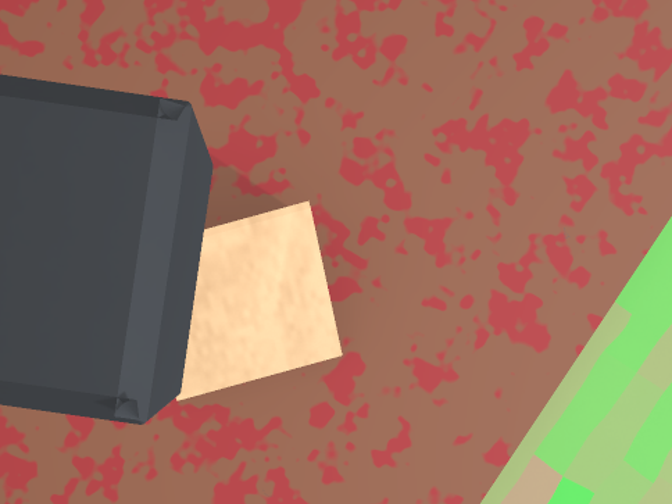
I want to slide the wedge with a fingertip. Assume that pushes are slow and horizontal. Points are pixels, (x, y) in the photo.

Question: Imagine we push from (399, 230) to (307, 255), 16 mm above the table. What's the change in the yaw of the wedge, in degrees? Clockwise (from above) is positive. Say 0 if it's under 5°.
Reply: 0
